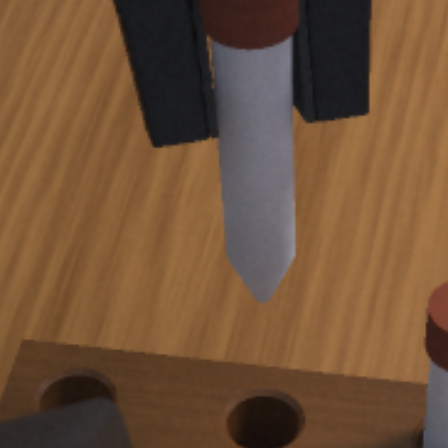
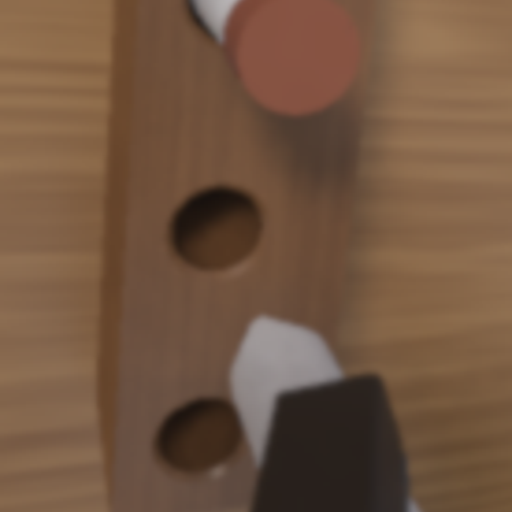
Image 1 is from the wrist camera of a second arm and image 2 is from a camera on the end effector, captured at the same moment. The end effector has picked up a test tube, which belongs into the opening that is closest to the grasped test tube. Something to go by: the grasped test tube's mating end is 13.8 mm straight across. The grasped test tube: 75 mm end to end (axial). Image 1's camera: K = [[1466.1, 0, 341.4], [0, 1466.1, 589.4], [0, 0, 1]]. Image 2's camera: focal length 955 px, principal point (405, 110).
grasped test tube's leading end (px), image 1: (262, 296)
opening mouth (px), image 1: (262, 420)
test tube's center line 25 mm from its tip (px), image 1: (258, 200)
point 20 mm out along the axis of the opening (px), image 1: (259, 358)
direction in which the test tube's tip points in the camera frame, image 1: [-0.01, 0.56, 0.83]
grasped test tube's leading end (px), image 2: (261, 328)
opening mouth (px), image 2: (219, 232)
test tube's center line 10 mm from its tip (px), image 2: (277, 363)
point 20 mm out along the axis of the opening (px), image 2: (241, 281)
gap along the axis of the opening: 37.7 mm
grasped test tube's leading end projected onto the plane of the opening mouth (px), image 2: (216, 226)
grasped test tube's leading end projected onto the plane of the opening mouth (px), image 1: (268, 418)

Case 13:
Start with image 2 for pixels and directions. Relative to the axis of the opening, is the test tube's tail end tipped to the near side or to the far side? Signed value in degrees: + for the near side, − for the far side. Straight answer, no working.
0

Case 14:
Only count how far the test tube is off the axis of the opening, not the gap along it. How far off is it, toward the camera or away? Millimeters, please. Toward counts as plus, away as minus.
+1.4 mm

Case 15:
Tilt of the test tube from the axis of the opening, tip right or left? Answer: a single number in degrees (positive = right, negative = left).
0

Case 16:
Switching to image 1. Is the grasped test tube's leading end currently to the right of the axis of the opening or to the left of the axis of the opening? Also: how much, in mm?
1.3 mm right
